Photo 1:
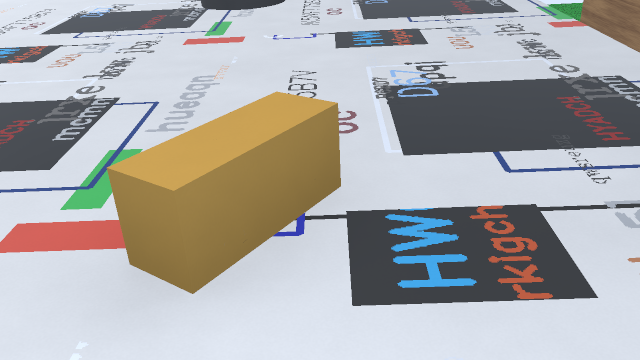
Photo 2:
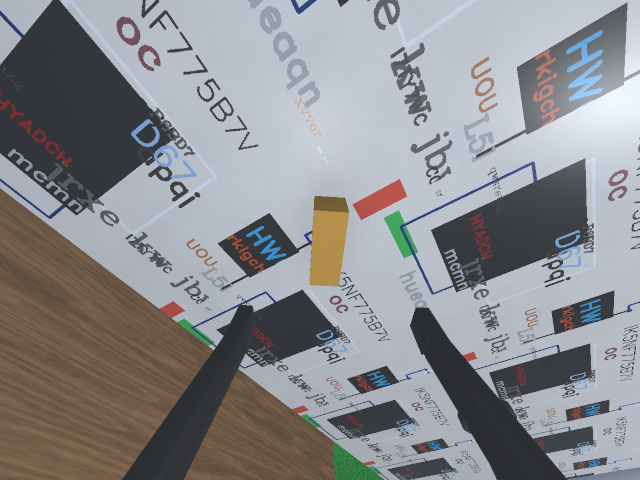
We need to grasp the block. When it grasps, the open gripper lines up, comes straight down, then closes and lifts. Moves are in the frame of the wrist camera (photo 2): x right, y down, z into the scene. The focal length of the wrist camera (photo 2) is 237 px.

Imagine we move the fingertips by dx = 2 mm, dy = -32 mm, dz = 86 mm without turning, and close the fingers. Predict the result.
It's held firmly, and lifts cleanly.

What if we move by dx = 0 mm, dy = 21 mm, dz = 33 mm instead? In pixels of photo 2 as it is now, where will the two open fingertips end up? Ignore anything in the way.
[267, 330] and [393, 332]

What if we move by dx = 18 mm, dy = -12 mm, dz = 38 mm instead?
[294, 281] and [416, 283]
